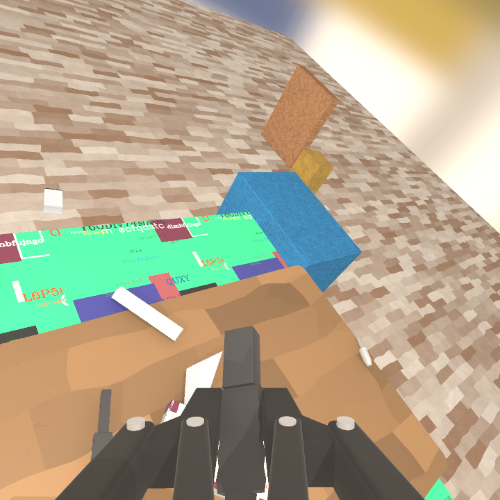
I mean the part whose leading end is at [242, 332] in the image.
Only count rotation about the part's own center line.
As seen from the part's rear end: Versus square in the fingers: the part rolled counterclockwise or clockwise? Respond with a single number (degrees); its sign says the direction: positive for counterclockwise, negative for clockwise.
22
